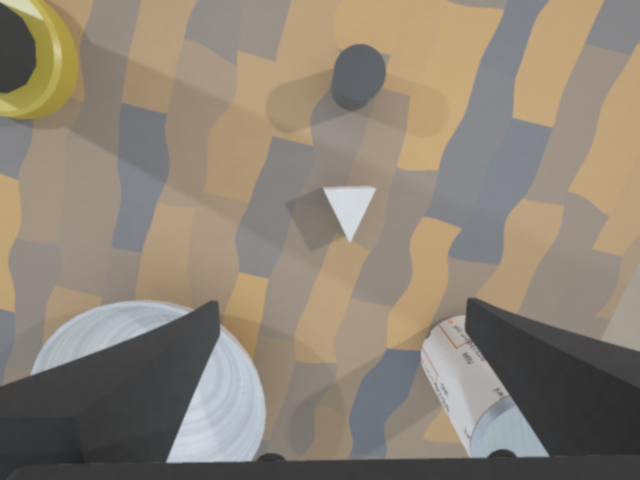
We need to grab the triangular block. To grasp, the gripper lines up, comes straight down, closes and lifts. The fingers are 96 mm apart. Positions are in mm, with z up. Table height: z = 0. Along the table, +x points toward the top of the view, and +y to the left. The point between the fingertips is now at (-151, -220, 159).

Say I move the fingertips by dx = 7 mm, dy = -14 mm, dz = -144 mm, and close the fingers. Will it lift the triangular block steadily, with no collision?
Yes
